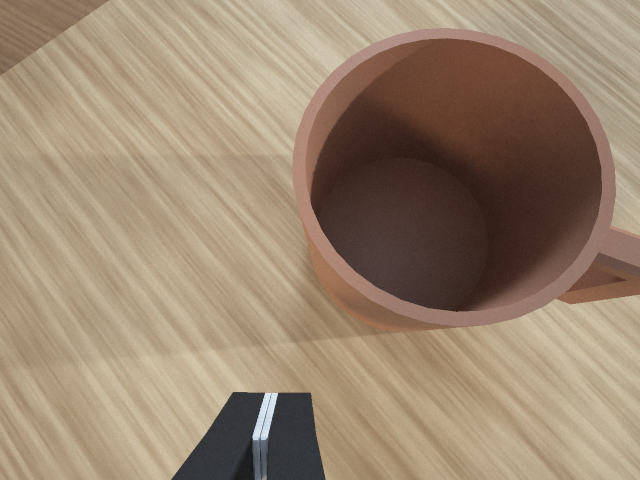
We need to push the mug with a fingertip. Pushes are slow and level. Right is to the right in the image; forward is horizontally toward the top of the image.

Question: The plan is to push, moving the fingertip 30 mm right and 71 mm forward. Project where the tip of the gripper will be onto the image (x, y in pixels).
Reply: [376, 166]

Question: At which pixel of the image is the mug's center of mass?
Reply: [429, 222]

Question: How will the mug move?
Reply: It slides, and turns clockwise by about 30° (seen from above).

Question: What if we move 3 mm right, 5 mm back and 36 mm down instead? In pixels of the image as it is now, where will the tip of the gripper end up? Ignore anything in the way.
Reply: [293, 408]

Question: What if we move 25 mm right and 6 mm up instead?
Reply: [366, 417]
